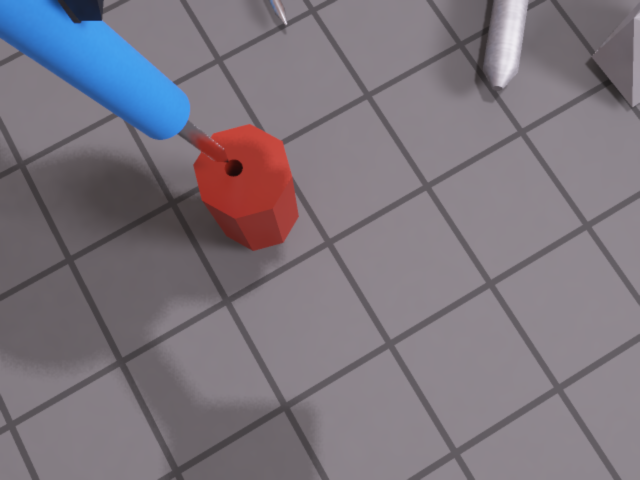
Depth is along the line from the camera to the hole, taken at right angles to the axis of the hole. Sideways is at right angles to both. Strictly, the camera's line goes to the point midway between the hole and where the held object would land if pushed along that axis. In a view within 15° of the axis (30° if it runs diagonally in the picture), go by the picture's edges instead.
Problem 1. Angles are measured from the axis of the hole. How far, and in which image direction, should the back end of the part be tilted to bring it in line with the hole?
14° to the right
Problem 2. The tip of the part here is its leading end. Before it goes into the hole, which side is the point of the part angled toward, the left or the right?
It's angled toward the right.
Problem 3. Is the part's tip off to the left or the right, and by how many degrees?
The right, 14°
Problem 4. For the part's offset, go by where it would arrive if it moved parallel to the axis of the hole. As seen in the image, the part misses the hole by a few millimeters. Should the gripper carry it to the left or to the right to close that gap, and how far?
To the right, 1 mm
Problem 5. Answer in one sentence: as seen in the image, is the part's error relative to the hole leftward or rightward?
Its error is leftward.
